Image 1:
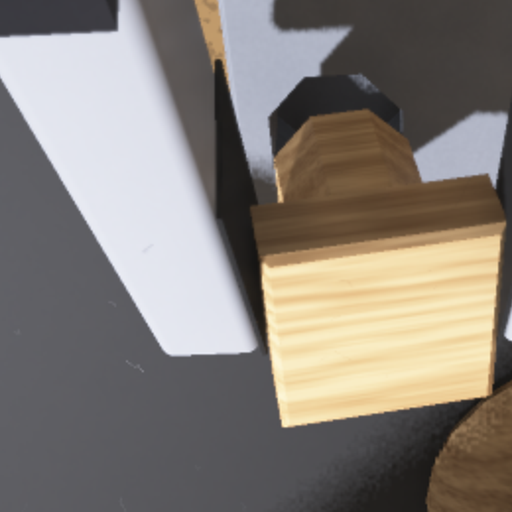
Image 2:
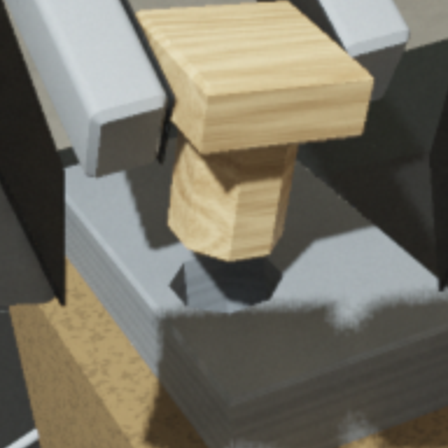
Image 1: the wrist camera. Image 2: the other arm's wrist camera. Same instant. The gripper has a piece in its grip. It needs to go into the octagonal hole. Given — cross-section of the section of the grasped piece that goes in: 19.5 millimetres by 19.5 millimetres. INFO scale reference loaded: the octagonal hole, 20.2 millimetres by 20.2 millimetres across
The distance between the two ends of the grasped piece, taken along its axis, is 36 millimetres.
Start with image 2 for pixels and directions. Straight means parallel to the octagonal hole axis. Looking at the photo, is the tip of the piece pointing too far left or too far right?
It's pointing too far left.
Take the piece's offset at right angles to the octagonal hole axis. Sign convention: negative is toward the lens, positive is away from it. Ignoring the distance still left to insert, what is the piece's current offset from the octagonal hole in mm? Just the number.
1
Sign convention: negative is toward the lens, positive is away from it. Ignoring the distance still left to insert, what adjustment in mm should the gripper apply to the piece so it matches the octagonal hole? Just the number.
-1
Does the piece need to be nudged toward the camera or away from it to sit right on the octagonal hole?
Toward it
